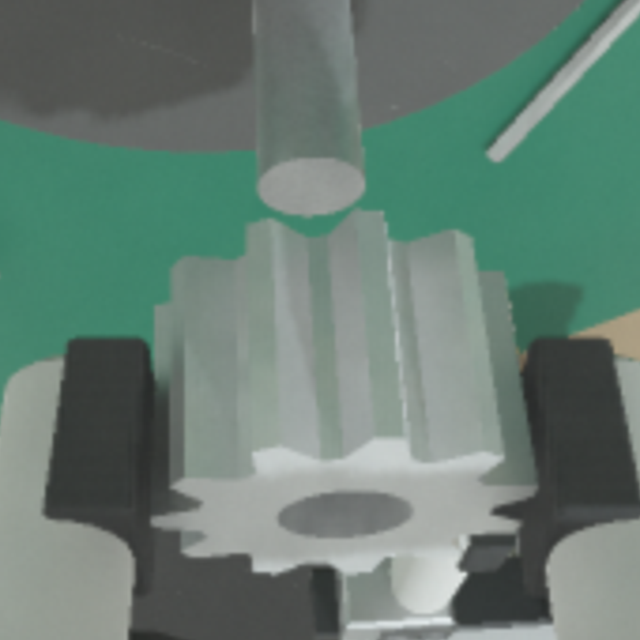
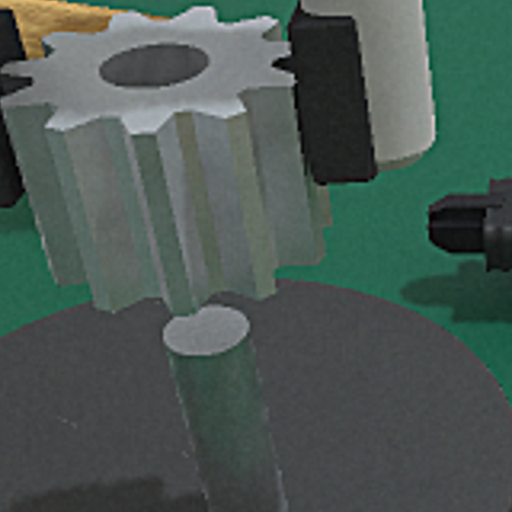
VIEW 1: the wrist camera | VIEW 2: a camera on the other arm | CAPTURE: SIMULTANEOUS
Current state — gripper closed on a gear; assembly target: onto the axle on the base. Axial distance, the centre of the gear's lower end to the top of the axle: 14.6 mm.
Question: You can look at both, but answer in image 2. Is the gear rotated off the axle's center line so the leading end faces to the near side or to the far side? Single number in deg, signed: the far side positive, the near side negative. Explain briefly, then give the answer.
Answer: Leading end at (192, 241)
20 mm back along its center line: (160, 90)
If it were straight, that would be at (158, 93)
The difference has a component of 2.7 px to the far side
At about 3.69 px/mm, that's 2.7 / 3.69 = 0.7 mm
Its back end leans asin(0.7 / 20) = 2° that way, so its leading end points to the near side
Answer: -2
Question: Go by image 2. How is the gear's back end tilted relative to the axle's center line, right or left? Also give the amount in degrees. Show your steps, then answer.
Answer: Leading end at (192, 241)
20 mm back along its center line: (160, 90)
If it were straight, that would be at (158, 93)
The difference has a component of 2.5 px right
At about 8.37 px/mm, that's 2.5 / 8.37 = 0.3 mm
Its back end leans asin(0.3 / 20) = 1° that way, so its leading end points left
Answer: 1° right
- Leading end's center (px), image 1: (330, 307)
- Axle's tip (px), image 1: (311, 187)
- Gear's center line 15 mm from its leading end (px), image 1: (339, 438)
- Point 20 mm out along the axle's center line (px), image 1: (321, 349)
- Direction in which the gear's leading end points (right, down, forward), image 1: [-0.04, -0.84, 0.54]
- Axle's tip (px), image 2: (205, 330)
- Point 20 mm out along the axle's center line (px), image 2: (175, 200)
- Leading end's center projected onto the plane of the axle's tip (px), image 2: (214, 334)
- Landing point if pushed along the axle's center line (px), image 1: (323, 192)
